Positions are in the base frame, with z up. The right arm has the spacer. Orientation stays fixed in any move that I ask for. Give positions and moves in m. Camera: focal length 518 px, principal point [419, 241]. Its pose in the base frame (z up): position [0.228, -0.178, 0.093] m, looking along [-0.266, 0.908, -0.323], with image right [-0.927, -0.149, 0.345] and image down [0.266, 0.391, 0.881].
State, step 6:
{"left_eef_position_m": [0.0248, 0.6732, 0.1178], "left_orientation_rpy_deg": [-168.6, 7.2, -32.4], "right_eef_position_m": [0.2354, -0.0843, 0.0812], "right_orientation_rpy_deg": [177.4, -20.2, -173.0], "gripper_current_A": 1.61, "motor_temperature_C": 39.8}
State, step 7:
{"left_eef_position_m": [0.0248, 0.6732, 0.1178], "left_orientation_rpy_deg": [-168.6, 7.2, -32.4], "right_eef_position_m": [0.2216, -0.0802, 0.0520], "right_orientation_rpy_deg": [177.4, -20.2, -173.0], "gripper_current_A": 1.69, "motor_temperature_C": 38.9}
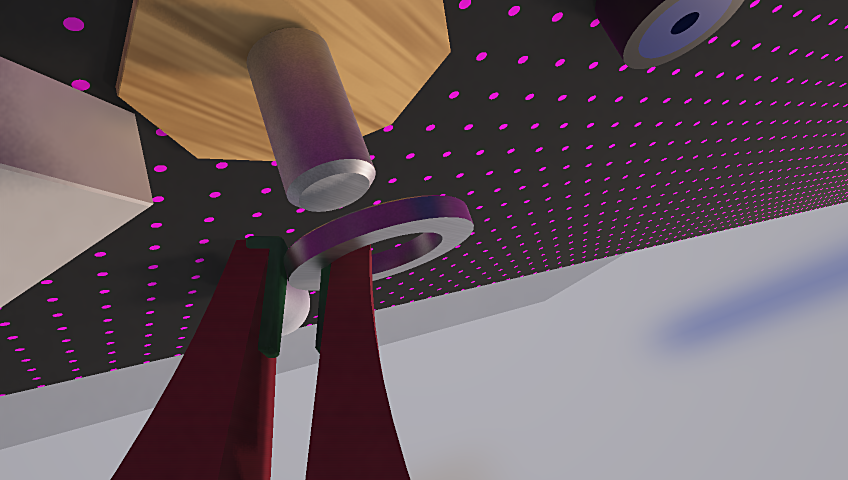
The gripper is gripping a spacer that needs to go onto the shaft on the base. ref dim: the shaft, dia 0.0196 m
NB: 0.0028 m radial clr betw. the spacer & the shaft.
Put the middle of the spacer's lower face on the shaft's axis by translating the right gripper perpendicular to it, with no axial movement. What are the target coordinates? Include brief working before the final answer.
Now at [0.2216, -0.0802, 0.0520]
Move by [0.0051, 0.0018, 0.0000]
x: 0.2216 + 0.0051 = 0.2267
y: -0.0802 + 0.0018 = -0.0784
z: 0.0520 + 0.0000 = 0.0520
Answer: [0.2267, -0.0784, 0.0520]
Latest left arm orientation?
[-168.6, 7.2, -32.4]
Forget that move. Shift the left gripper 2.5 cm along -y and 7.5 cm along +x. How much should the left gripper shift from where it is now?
[0.0750, -0.0250, 0.0000]
